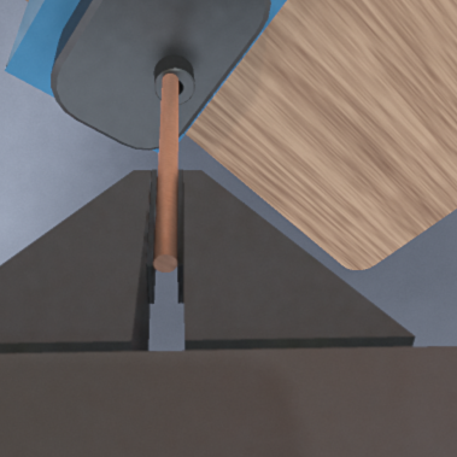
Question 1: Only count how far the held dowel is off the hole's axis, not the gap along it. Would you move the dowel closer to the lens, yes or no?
No

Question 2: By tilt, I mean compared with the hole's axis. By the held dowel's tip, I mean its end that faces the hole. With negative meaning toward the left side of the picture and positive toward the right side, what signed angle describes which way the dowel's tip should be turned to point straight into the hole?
-2°

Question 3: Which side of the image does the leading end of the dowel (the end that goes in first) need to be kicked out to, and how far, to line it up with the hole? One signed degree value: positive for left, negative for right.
2°

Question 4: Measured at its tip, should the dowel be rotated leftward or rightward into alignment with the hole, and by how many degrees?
Leftward, 2°

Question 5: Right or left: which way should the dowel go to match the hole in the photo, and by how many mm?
Right, 1.0 mm

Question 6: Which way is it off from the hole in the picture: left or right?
Left

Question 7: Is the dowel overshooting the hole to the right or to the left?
left

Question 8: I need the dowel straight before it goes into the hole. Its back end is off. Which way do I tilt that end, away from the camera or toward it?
Away from the camera.
